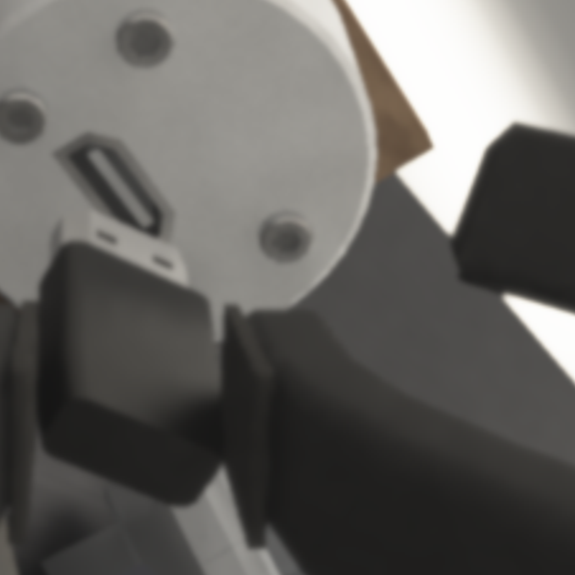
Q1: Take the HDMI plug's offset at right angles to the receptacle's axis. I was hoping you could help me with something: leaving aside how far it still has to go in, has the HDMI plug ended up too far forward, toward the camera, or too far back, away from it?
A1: forward
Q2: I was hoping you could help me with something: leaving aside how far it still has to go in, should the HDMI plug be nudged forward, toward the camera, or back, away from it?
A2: back
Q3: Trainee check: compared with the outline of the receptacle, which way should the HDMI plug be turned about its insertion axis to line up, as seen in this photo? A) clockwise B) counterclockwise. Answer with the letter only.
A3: A
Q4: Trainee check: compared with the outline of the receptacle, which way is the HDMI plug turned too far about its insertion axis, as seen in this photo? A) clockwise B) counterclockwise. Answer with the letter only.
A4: B
